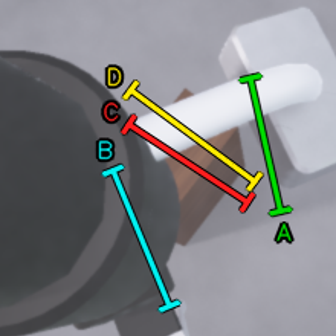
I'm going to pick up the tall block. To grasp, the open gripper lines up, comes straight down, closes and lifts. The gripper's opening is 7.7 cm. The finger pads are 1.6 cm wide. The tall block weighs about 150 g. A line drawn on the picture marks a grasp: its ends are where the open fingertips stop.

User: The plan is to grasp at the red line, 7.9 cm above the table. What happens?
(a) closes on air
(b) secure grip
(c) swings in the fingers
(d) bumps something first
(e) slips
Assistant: b
